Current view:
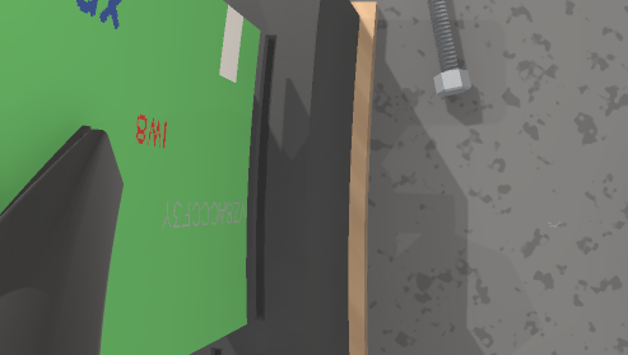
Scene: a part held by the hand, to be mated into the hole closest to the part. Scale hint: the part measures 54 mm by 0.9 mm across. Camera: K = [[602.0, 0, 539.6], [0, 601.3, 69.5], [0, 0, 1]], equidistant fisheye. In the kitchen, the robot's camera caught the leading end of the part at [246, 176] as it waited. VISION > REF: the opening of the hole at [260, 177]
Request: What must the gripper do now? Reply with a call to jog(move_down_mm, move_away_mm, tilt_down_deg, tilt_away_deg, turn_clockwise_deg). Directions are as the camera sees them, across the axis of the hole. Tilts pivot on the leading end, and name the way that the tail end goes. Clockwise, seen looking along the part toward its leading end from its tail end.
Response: jog(-0.1, -0.2, 0, 0, 0)
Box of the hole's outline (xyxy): [255, 42, 273, 313]
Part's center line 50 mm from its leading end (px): [80, 156]
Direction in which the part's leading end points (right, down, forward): [-0.10, 0.20, 0.97]
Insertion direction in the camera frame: [-0.10, 0.20, 0.98]
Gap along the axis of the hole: 7 mm
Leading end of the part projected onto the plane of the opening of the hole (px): [259, 177]
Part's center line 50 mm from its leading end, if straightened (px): [79, 158]
